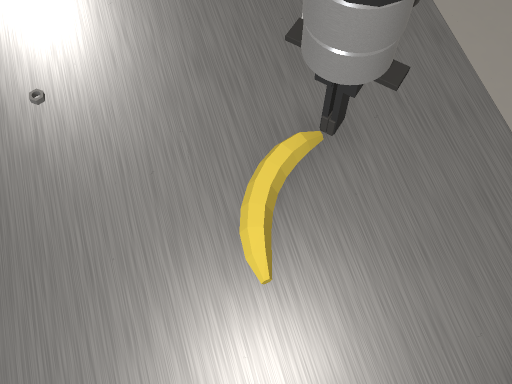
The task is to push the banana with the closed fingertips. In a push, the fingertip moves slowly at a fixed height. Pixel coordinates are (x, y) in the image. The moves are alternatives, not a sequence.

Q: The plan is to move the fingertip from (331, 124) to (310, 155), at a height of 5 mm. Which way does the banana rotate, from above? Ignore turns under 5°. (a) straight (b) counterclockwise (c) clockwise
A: a

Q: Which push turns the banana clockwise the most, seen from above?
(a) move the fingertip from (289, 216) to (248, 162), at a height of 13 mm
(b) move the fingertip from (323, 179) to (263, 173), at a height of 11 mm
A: (a)
